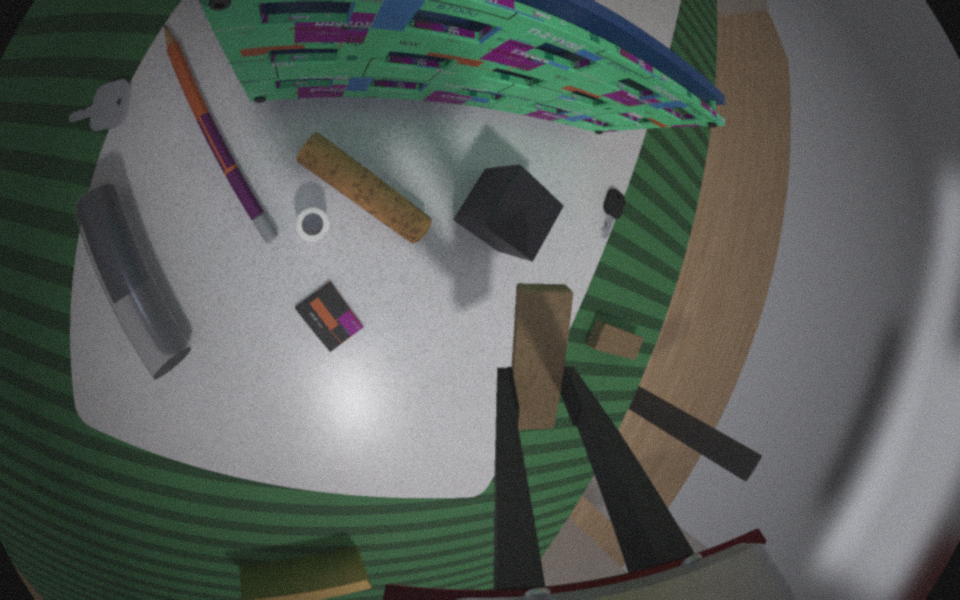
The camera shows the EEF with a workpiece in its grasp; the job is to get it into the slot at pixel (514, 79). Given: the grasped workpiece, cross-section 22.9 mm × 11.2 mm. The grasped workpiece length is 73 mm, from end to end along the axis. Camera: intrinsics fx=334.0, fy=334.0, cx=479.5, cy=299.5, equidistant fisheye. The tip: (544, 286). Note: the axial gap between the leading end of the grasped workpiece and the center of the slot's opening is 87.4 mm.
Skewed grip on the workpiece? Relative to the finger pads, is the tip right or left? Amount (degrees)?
0.2 degrees right

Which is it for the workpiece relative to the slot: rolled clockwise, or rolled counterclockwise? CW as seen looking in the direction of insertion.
Counterclockwise

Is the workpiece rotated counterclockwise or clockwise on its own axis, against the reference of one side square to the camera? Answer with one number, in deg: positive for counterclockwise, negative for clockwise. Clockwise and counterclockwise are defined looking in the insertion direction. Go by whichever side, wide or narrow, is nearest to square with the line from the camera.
-12.3

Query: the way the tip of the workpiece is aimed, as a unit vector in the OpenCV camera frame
[0.02, -0.95, -0.31]

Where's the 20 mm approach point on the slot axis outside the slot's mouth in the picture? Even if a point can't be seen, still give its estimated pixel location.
(514, 124)

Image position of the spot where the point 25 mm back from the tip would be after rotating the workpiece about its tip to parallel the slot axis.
(540, 340)

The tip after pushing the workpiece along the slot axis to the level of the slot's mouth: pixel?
(550, 81)
